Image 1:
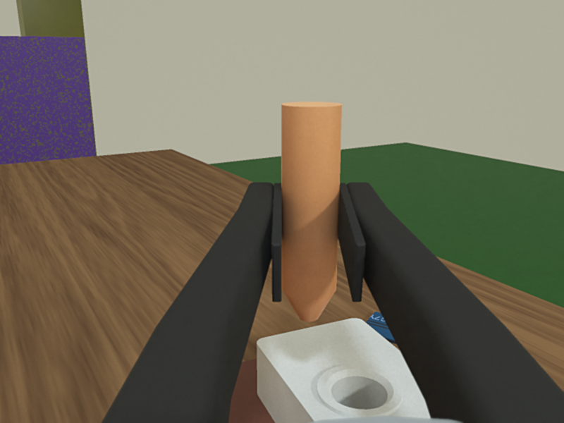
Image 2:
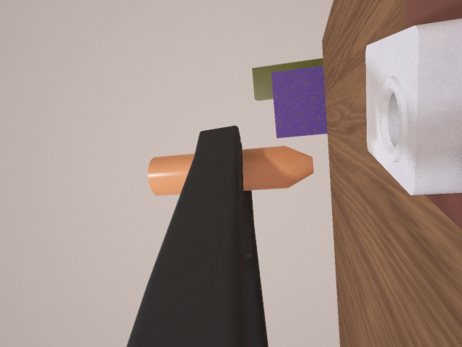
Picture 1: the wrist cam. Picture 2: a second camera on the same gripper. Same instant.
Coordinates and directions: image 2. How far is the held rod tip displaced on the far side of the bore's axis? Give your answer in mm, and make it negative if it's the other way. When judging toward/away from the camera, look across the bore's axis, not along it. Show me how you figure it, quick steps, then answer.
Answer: Image 2: tip at (312, 165), bore at (389, 120)
Image 1: tip at (308, 316), bore at (359, 387)
Let g be the gap along the axis, d the offset away from image 2's camera, and s the offset downward in image 2
s ≈ 13.5 mm
In image 2 it looks 26.8 mm out along the axis: 0.97 g + 0.24 d - 0.01 s = 26.8
In image 1 it looks -16.7 mm across the axis (right is positive): -0.72 d - 0.7 s = -16.7
Solving: g = 25.3 mm, d = 10.1 mm
Answer: 10.1

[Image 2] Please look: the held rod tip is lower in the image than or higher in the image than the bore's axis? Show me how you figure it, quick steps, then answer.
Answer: Tip at (312, 165), bore at (389, 120)
Gap along the axis ≈ 25.2 mm
Pushed straight in, it lands at (383, 159)
Its miss has a component of 38.6 px toward the bottom of the picture
Scale that way ≈ 2.86 px/mm
Offset = 38.6 / 2.86 = 13.5 mm
Answer: Lower

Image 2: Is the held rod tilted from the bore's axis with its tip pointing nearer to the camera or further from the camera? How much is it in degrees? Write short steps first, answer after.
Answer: If it were straight, the held rod would be seen about 88° from end-on
It's seen about 88° from end-on
Its back end leans 88 - 88 = 0°
Answer: 0°

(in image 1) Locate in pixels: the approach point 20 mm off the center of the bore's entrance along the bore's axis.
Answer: (362, 332)

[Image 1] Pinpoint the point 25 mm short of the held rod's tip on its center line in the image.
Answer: (309, 240)

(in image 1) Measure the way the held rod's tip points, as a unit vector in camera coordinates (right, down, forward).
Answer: [0.00, 0.96, 0.28]

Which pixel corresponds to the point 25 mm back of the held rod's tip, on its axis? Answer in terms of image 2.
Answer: (248, 169)

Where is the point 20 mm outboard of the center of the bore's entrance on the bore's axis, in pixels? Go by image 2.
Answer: (326, 126)

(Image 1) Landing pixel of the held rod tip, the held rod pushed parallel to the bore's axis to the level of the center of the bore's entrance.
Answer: (307, 387)
